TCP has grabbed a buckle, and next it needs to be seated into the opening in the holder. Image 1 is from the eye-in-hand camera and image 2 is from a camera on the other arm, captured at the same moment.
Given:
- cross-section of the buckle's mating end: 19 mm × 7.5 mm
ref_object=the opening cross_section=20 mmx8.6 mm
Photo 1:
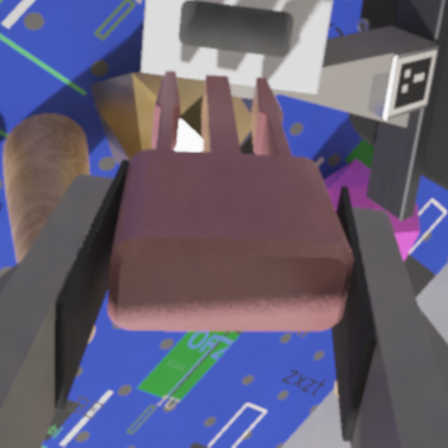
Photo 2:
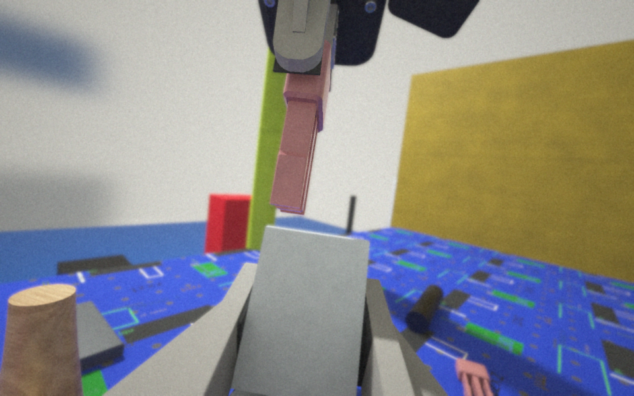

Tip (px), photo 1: (214, 94)
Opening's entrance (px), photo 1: (235, 28)
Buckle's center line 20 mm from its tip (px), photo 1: (220, 154)
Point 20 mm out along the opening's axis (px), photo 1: (226, 68)
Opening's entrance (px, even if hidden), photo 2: (318, 244)
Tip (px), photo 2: (288, 210)
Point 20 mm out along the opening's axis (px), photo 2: (328, 173)
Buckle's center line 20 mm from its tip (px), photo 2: (300, 142)
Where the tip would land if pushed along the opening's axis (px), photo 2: (283, 240)
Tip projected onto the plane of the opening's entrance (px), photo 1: (219, 76)
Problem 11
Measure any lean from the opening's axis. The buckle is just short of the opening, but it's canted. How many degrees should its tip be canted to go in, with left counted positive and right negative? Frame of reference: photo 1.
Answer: -8°
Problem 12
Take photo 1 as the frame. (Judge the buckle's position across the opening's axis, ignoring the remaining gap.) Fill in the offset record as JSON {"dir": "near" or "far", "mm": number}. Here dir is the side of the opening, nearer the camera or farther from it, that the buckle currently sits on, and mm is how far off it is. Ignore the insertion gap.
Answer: {"dir": "far", "mm": 9.6}
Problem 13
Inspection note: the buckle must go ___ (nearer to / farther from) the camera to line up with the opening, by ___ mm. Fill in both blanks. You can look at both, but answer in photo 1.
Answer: Nearer to, 9.6 mm
